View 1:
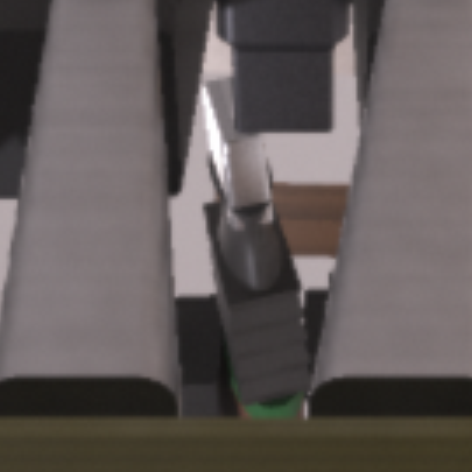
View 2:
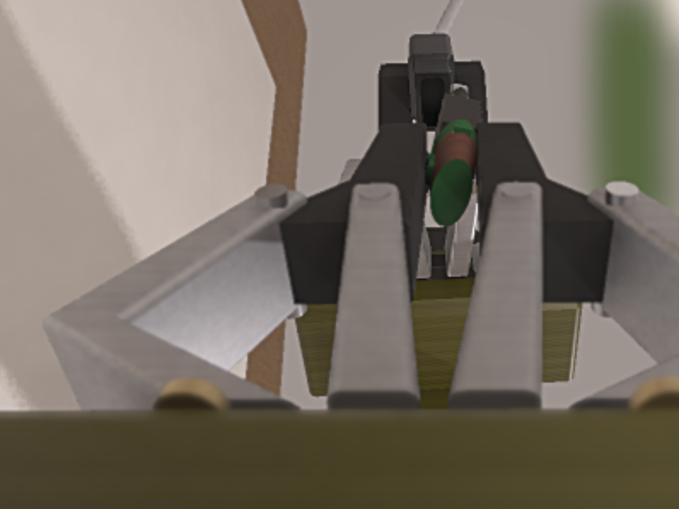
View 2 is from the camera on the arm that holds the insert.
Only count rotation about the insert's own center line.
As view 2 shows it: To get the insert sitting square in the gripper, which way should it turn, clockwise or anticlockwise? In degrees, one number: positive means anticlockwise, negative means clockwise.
+14
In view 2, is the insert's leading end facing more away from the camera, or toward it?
Away
